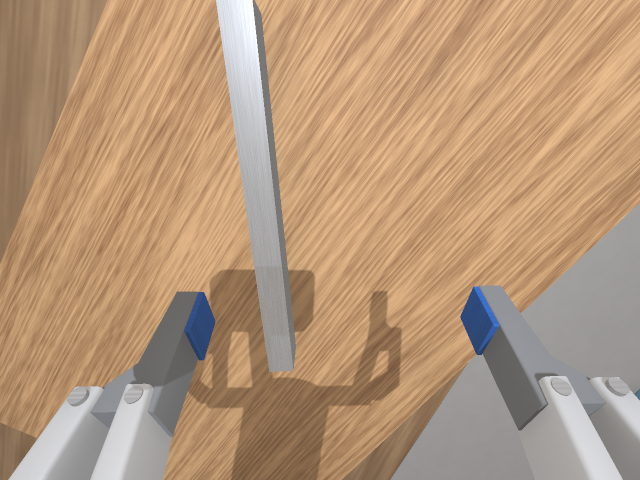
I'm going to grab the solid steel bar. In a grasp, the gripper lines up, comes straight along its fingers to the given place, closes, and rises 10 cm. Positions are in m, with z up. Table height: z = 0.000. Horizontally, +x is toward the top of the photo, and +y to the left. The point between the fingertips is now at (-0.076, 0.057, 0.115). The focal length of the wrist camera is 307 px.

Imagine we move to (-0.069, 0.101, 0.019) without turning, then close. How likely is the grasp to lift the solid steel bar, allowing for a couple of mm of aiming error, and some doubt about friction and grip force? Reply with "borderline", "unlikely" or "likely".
likely

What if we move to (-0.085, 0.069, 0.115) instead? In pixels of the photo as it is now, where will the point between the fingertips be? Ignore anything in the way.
(305, 324)

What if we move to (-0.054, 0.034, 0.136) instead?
(418, 278)

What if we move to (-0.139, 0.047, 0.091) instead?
(351, 384)

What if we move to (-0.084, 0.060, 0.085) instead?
(326, 286)

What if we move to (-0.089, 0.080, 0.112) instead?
(280, 327)

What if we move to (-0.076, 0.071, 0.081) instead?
(305, 267)

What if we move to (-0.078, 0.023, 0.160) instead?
(480, 404)
